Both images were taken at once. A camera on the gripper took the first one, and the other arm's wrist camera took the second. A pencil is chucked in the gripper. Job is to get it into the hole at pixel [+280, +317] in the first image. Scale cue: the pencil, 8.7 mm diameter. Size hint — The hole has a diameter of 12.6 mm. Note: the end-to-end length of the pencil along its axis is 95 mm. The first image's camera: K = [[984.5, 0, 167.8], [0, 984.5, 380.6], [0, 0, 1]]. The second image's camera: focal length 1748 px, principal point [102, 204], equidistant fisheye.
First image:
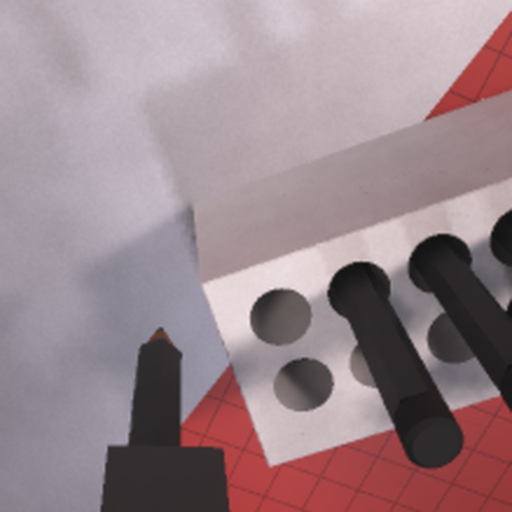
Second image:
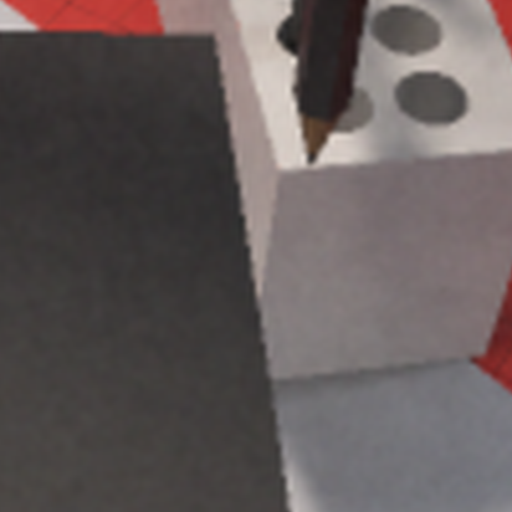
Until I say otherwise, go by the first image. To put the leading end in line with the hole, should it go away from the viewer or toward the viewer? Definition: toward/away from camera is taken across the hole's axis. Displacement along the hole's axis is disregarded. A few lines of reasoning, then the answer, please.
The first image: leading end at [160, 329], hole at [280, 317]
The second image: leading end at [310, 164], hole at [335, 105]
Let g be the gap along the axis, d the offset away from the first image's camera, and s the offset to the right in the first image
s ≈ -23.7 mm
In the first image it looks -4.0 mm out along the axis: 0.4 g + 0.91 d + 0.13 s = -4.0
In the second image it looks -9.2 mm out along the axis: 0.71 g + 0.11 d + 0.7 s = -9.2
Solving: g = 11.3 mm, d = -6.0 mm
Final answer: Away
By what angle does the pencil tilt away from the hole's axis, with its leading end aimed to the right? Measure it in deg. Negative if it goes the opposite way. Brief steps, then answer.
Leading end at [160, 329]
30 mm back along its center line: [156, 401]
If it were straight, that would be at [160, 402]
The difference has a component of 4.0 px to the left
At about 6.07 px/mm, that's 4.0 / 6.07 = 0.7 mm
Its tail end leans asin(0.7 / 30) = 1° that way, so its leading end points to the right
Final answer: +1
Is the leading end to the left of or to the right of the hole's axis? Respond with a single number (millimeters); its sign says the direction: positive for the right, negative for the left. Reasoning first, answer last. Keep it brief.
Leading end at [160, 329], hole at [280, 317]
Gap along the axis ≈ 11.2 mm
Pushed straight in, it lands at [160, 307]
Its miss has a component of 117.2 px to the left
Scale that way ≈ 4.95 px/mm
Offset = 117.2 / 4.95 = 23.7 mm
Final answer: -23.7
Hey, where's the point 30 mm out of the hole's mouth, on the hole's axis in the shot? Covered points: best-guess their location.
[299, 383]
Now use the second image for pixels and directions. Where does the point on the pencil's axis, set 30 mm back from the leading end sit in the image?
[333, 18]
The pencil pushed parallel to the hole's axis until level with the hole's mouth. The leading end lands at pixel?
[302, 213]
